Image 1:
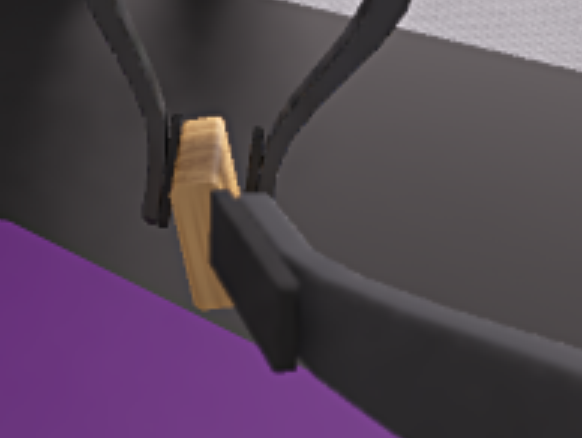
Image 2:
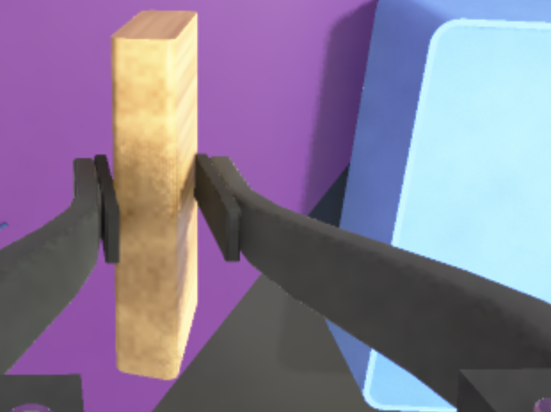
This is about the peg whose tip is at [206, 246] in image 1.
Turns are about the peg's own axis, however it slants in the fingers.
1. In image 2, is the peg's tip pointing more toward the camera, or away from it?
away
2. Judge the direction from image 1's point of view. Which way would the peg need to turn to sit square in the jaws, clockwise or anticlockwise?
clockwise
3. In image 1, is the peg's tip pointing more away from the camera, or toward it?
toward
